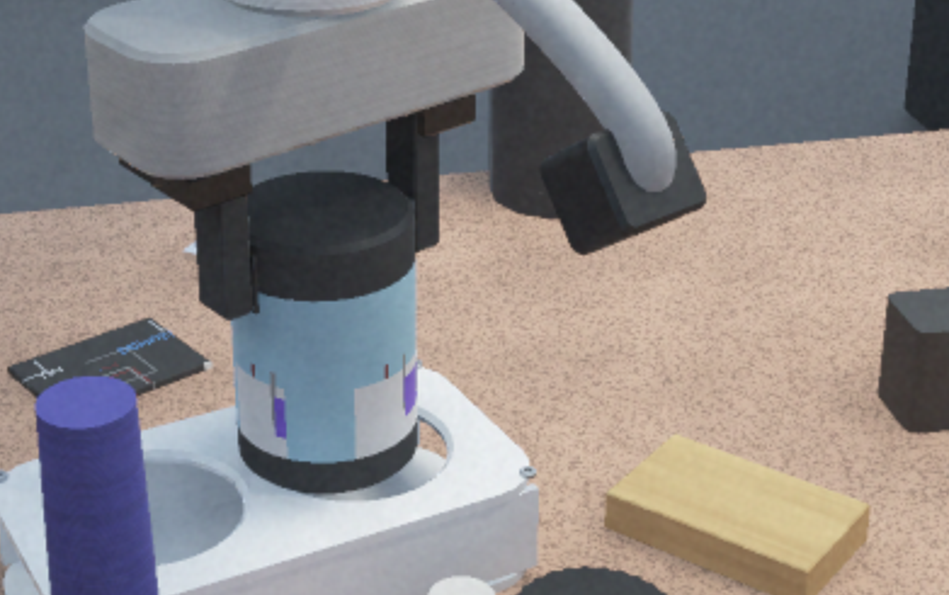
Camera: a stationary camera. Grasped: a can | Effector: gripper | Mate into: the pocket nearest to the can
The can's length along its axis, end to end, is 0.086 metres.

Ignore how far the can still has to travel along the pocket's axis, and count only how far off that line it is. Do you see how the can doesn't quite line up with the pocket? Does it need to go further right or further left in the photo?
It needs to go further right.
